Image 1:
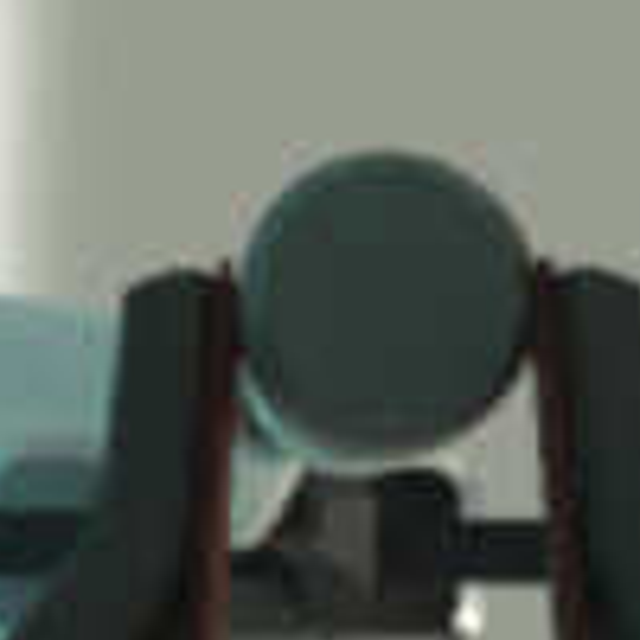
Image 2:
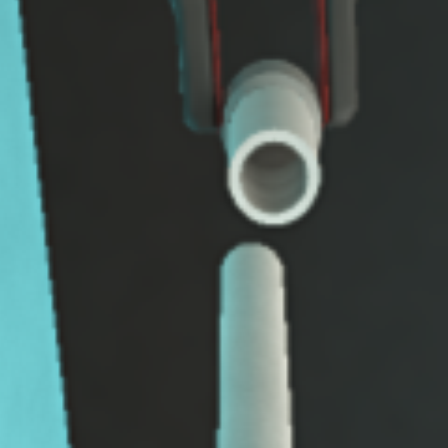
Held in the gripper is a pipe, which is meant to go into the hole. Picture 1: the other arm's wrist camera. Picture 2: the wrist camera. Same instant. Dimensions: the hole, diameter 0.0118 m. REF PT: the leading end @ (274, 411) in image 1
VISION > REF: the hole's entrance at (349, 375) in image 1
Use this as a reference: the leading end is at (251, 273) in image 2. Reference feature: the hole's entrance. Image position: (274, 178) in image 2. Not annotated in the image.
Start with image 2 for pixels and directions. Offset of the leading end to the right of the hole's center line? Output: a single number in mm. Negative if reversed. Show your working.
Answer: Leading end at (251, 273), hole at (274, 178)
Gap along the axis ≈ 29.1 mm
Pushed straight in, it lands at (250, 189)
Its miss has a component of 24.2 px left
Scale that way ≈ 5.87 px/mm
Offset = 24.2 / 5.87 = 4.1 mm
So: -4.1

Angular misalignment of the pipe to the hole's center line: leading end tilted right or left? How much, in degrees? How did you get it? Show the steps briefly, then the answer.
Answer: Leading end at (251, 273)
30 mm back along its center line: (254, 383)
If it were straight, that would be at (254, 383)
The difference has a component of 0.0 px right
At about 7.34 px/mm, that's 0.0 / 7.34 = 0.0 mm
Its back end leans asin(0.0 / 30) = 0° that way
So: 0°

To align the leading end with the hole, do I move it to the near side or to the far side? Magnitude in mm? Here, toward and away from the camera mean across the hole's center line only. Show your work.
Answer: Leading end at (251, 273), hole at (274, 178)
Gap along the axis ≈ 29.1 mm
Pushed straight in, it lands at (250, 189)
Its miss has a component of 9.7 px to the far side
Scale that way ≈ 6.16 px/mm
Offset = 9.7 / 6.16 = 1.6 mm
So: near side, 1.6 mm
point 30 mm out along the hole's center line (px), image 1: (318, 432)
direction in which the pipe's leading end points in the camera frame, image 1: [0.12, -0.12, -0.99]
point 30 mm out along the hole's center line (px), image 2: (278, 265)
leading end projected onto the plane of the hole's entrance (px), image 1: (295, 351)

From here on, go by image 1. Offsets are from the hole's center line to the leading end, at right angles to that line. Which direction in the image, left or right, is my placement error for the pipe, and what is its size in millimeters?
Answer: Left, 4.1 mm
